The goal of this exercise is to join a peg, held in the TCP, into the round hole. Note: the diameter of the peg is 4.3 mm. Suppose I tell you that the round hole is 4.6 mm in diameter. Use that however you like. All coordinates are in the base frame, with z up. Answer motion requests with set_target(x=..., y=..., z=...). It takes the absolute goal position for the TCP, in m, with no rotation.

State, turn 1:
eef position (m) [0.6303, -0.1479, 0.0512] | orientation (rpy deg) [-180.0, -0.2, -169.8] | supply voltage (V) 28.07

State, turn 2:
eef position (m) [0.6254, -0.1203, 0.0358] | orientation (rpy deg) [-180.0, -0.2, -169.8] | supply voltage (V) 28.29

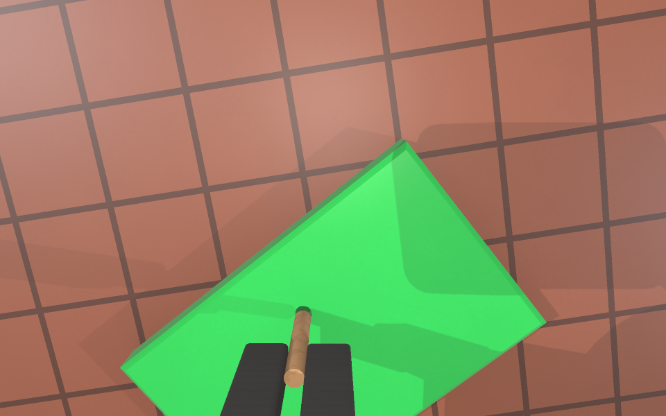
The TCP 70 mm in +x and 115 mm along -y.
set_target(x=0.6954, y=-0.2353, z=0.0358)

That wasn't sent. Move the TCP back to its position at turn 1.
set_target(x=0.6303, y=-0.1479, z=0.0512)

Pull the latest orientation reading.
[-180.0, -0.2, -169.8]
